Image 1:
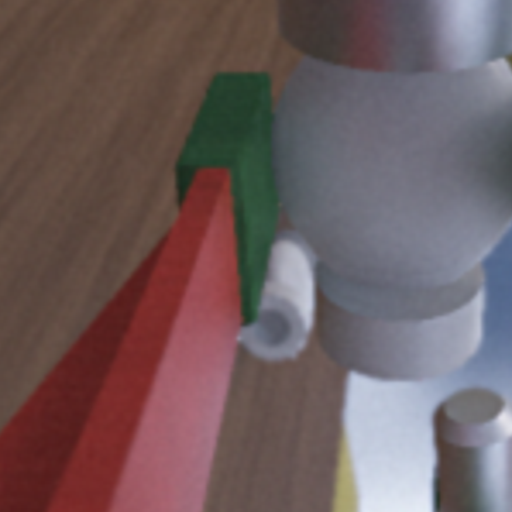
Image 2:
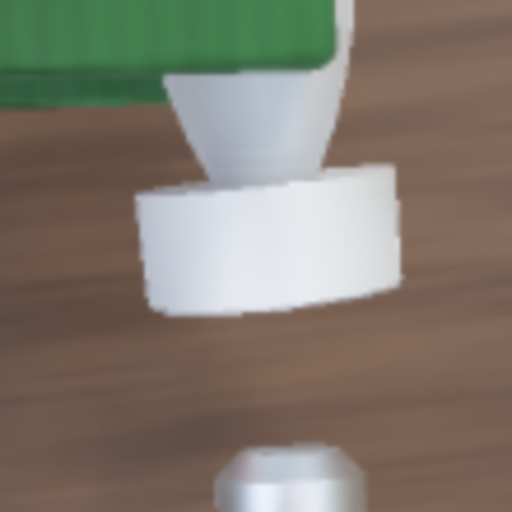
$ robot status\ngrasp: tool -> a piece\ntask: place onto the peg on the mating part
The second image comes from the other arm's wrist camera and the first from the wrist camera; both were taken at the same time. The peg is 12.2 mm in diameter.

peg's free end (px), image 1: (474, 405)
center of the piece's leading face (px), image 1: (397, 330)
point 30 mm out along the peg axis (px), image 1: (454, 206)
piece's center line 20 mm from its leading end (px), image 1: (400, 198)
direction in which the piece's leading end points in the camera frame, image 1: [0.01, 0.91, 0.42]
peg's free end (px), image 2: (289, 450)
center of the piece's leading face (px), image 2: (274, 294)
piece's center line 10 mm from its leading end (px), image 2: (263, 172)
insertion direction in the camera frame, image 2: [0.05, 0.98, 0.22]
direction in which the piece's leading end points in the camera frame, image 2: [0.10, 0.94, 0.34]
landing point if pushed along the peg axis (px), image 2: (280, 441)
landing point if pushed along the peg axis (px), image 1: (407, 408)

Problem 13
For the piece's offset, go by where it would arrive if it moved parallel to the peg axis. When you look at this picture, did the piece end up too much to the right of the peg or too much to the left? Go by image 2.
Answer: left

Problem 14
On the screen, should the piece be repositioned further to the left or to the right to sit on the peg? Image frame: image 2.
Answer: It should be repositioned further to the right.

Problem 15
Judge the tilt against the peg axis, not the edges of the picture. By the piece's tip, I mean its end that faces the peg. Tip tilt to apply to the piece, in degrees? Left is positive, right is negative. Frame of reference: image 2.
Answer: +3°

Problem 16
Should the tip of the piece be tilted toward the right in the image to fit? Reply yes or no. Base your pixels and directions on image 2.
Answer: no

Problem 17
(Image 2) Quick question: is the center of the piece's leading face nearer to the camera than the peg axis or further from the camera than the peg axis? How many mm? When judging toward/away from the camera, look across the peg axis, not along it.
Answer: 9.0 mm further

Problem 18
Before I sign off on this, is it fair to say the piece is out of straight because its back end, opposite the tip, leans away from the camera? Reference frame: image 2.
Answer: No
